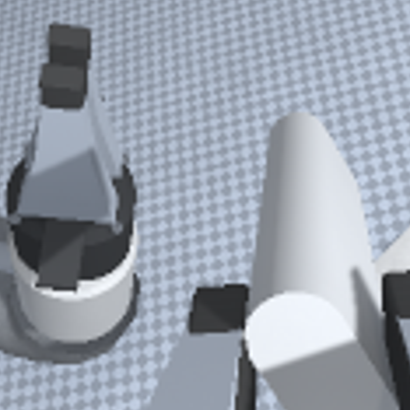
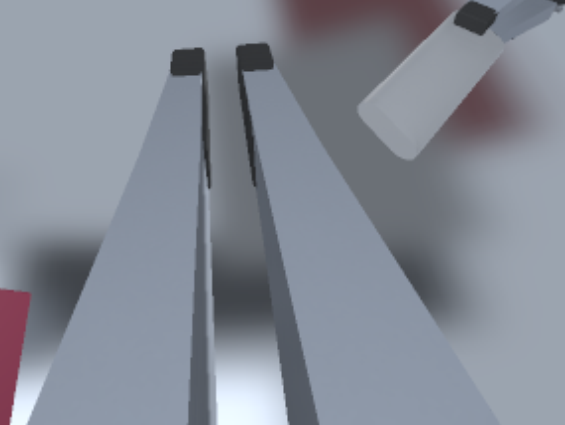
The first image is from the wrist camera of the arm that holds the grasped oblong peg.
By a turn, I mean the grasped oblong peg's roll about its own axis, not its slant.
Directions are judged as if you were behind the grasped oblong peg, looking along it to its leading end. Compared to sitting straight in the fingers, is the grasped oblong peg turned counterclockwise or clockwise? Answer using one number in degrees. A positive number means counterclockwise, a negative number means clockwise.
25
